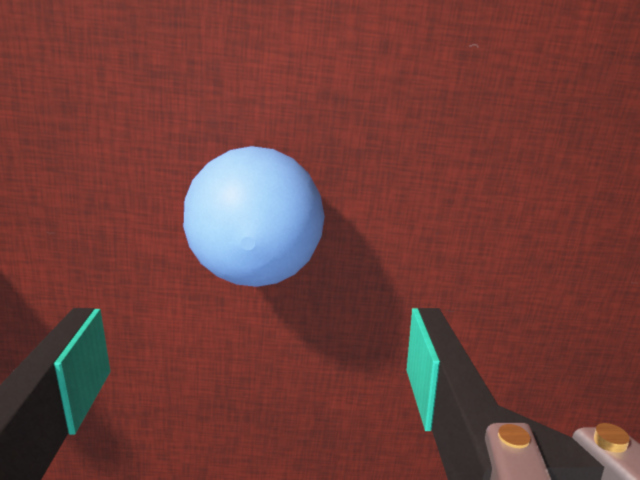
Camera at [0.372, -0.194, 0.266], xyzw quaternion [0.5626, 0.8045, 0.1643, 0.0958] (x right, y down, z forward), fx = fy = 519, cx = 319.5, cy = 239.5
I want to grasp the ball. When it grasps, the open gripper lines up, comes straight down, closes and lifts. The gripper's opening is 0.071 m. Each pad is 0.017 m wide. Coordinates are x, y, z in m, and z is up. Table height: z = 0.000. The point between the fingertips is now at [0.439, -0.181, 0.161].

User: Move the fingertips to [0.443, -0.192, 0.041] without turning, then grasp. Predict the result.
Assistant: It's held firmly, and lifts cleanly.
